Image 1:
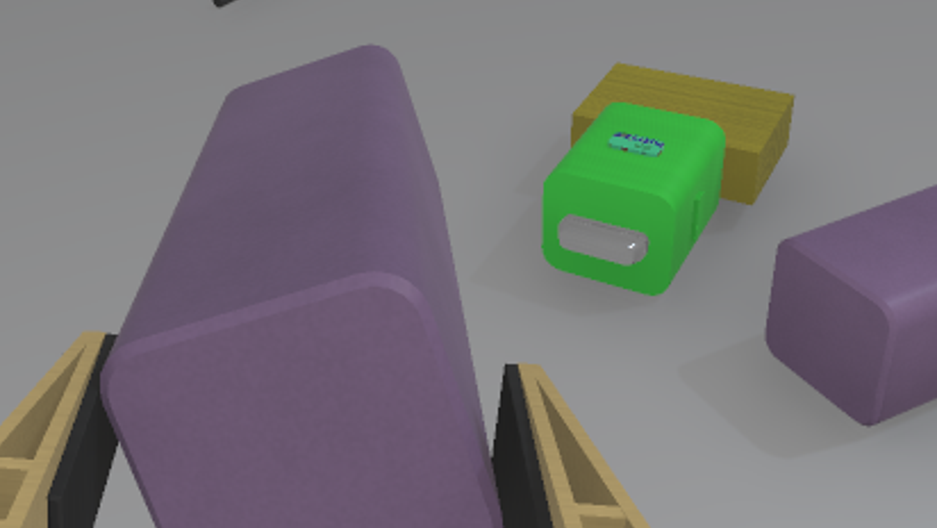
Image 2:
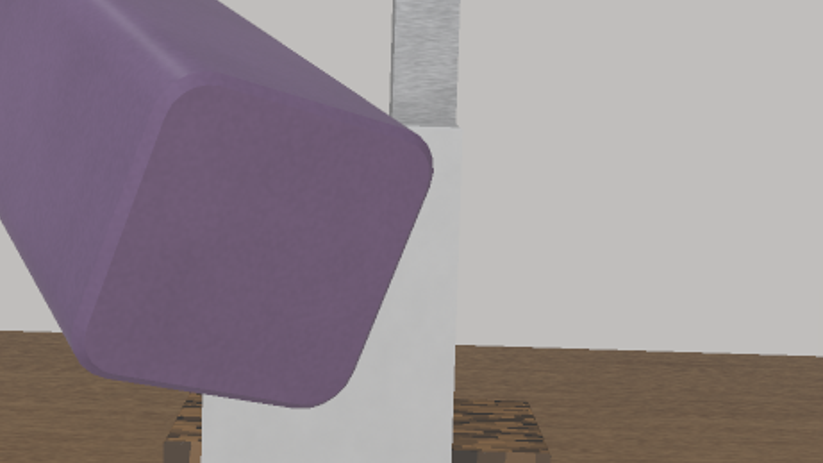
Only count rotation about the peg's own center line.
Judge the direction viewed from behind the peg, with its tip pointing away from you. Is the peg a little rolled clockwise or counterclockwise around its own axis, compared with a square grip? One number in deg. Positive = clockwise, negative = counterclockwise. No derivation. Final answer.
-23

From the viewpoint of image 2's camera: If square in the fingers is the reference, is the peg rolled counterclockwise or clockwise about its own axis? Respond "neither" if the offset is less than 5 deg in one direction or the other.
clockwise
